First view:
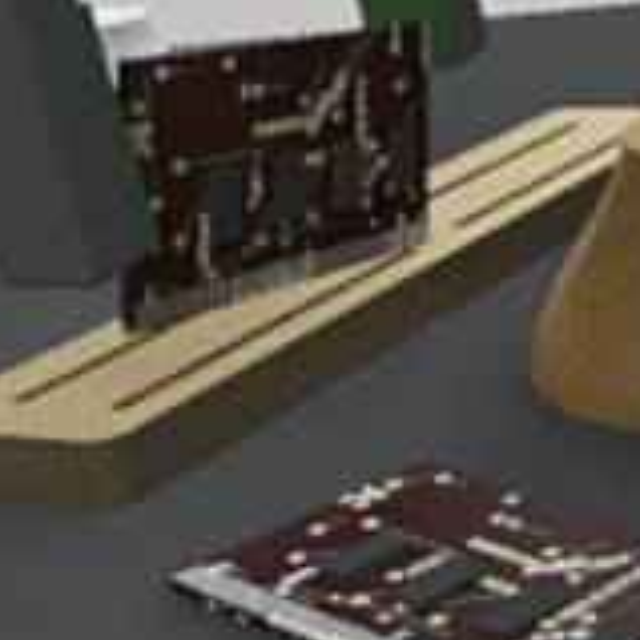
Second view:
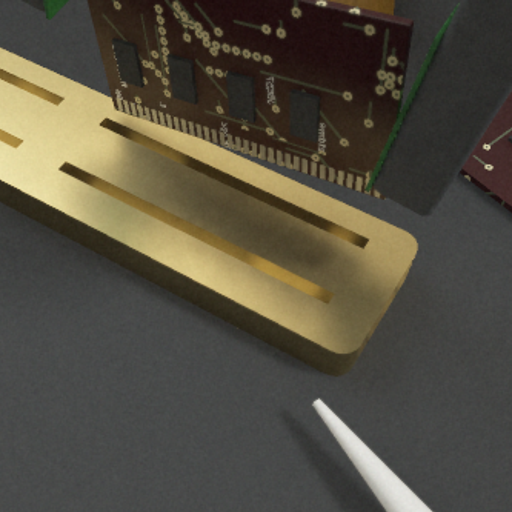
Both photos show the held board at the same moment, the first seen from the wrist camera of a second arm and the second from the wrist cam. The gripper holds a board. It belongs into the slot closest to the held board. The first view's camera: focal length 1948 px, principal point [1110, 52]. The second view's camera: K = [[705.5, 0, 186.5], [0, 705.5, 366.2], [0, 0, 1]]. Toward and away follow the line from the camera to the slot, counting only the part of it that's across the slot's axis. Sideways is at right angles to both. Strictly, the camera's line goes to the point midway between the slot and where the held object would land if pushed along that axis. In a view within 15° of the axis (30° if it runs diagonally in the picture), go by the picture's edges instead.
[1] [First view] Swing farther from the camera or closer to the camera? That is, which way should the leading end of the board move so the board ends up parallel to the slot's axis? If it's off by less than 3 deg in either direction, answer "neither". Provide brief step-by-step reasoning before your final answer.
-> If it were straight, the board would be seen about 73° from end-on
It's seen about 78° from end-on
Its tail end leans 78 - 73 = 5° farther from the camera, so its leading end points closer to the camera
Final answer: Farther
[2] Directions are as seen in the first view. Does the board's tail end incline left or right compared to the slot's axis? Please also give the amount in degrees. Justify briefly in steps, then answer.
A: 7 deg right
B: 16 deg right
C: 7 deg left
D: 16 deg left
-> Leading end at [292, 284]
30 mm back along its center line: [290, 85]
If it were straight, that would be at [265, 90]
The difference has a component of 25.5 px right
At about 7.37 px/mm, that's 25.5 / 7.37 = 3.5 mm
Its tail end leans asin(3.5 / 30) = 7° that way, so its leading end points left
Final answer: A
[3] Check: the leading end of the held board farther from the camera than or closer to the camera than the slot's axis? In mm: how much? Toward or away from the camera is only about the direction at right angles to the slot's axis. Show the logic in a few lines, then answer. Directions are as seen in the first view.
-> The first view: leading end at [292, 284], slot at [281, 320]
The second view: leading end at [240, 149], slot at [226, 179]
Let g be the gap along the axis, d the offset away from the first view's camera, and s the offset to the right in the first view
s ≈ 2.2 mm
In the first view it looks 5.1 mm out along the axis: 0.95 g + 0.31 d = 5.1
In the second view it looks 2.8 mm across the axis (right is positive): -0.99 d - 0.15 s = 2.8
Solving: g = 6.4 mm, d = -3.2 mm
Final answer: Closer, 3.2 mm
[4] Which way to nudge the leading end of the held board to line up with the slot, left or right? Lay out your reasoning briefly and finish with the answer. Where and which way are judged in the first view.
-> Leading end at [292, 284], slot at [281, 320]
Gap along the axis ≈ 6.3 mm
Pushed straight in, it lands at [297, 324]
Its miss has a component of 16.0 px right
Scale that way ≈ 7.22 px/mm
Offset = 16.0 / 7.22 = 2.2 mm
Final answer: Left
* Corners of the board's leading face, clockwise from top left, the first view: [127, 333], [416, 243], [425, 244], [137, 334]
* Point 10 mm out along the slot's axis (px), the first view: [272, 257]
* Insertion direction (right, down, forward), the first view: [0.04, 0.98, 0.22]
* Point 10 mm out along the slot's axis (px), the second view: [227, 146]
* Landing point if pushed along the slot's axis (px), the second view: [239, 169]
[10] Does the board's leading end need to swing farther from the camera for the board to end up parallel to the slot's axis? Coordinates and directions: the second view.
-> Yes
